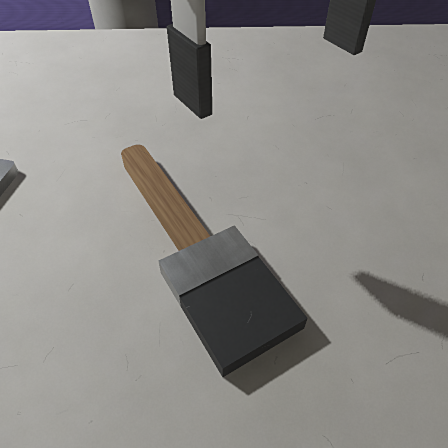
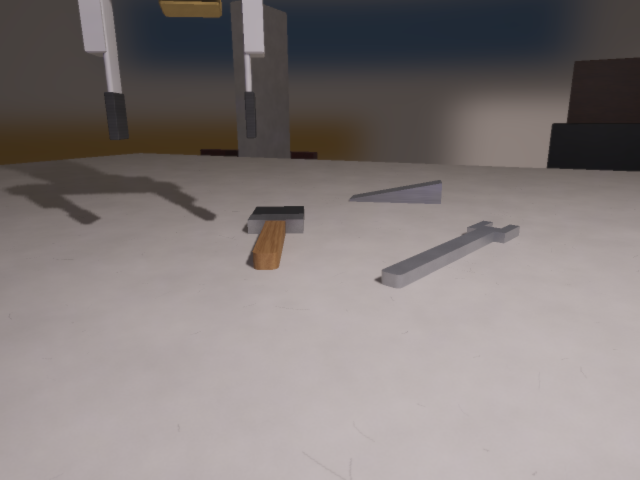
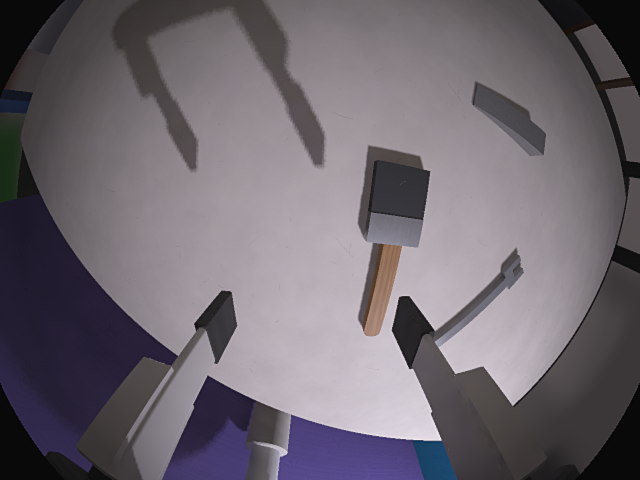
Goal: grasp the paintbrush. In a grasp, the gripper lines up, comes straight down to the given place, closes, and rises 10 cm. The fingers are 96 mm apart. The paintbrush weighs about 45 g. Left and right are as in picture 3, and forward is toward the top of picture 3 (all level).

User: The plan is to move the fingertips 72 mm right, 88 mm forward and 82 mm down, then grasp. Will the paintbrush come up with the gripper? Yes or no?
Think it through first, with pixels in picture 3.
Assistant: Open fingertips: [344, 164] and [442, 175]
Their height above the table: 5 mm
Way in: clear.
The fingers overlap it by 7 mm from their tips.
Width at the pads: 50 mm
Once gripped, the pads press on it head-on.
Weight: about 45 g
Center of mass: [391, 239], 62 mm horizontally from the middle of where it's gripped
The pads can hold that.
Answer: Yes

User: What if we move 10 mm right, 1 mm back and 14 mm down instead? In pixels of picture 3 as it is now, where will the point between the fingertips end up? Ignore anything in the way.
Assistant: [331, 304]

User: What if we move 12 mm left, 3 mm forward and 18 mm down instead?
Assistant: [295, 295]

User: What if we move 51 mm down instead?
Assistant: [315, 278]

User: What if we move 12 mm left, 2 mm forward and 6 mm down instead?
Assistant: [294, 306]
